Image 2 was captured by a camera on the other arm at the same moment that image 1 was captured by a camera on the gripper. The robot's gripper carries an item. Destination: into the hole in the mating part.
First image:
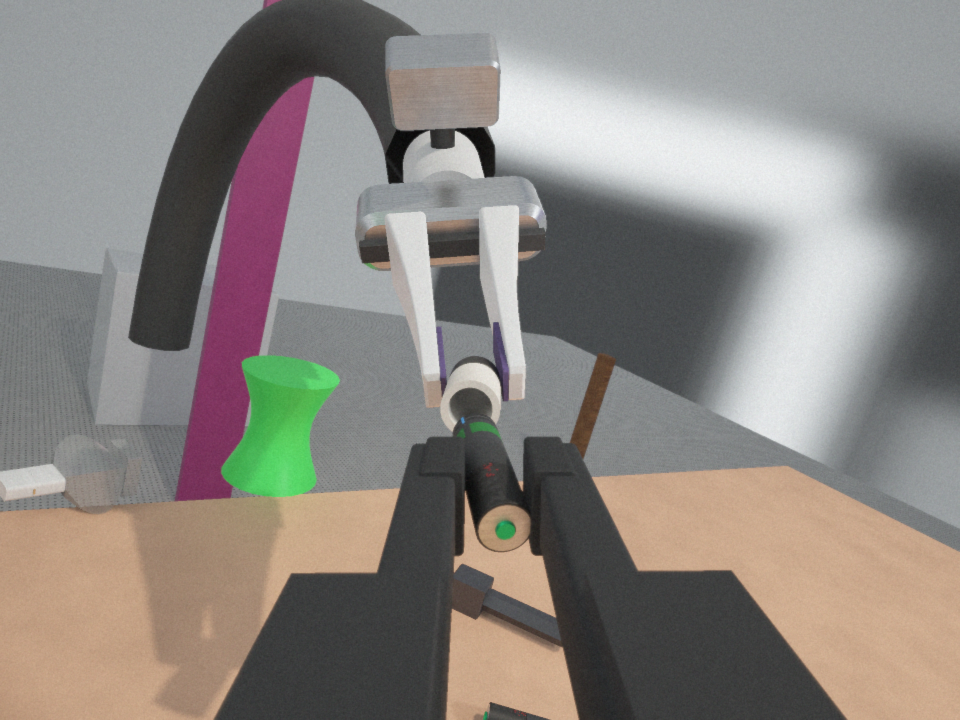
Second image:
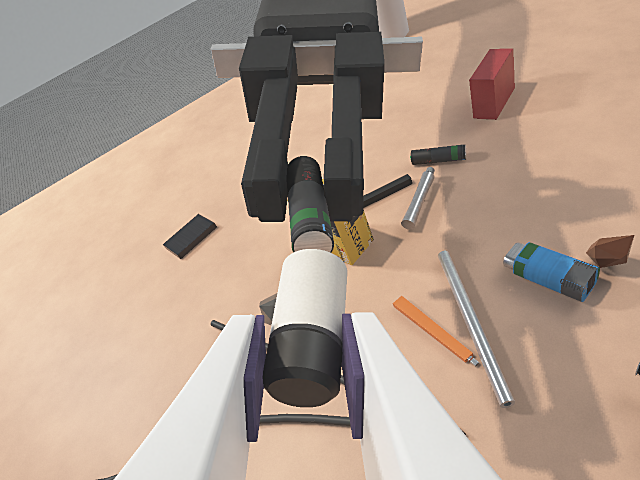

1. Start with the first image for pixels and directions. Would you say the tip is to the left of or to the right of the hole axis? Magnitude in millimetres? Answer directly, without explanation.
2.6 mm right
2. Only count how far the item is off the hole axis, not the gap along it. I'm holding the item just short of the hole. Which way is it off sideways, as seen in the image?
Right.
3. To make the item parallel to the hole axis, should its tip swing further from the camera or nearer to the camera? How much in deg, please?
6 degrees further
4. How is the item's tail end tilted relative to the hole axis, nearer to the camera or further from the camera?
Further
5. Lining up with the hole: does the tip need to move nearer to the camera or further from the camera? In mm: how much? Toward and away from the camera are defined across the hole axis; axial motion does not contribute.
3.3 mm nearer
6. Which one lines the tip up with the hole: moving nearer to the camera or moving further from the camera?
Nearer
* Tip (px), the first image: (474, 433)
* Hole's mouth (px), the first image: (470, 409)
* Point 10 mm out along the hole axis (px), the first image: (468, 418)
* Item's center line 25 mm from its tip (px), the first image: (487, 474)
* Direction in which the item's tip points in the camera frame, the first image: [-0.16, -0.34, 0.93]
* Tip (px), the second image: (313, 246)
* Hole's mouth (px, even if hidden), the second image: (314, 270)
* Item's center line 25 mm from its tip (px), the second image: (307, 204)
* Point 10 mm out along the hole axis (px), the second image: (317, 246)
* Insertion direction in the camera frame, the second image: [-0.09, 0.73, -0.68]
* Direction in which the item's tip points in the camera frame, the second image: [0.09, 0.62, -0.78]
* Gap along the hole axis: 13.5 mm
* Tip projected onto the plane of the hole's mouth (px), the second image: (308, 278)
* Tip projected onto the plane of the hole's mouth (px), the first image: (476, 419)
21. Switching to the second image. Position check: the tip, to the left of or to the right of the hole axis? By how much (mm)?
1.6 mm left
